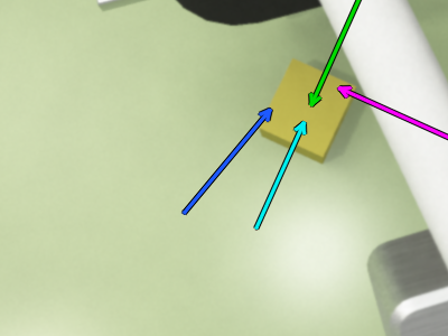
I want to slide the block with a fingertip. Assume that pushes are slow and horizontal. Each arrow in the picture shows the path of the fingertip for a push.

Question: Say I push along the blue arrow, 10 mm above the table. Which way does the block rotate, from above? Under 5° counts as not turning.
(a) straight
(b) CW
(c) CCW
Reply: b
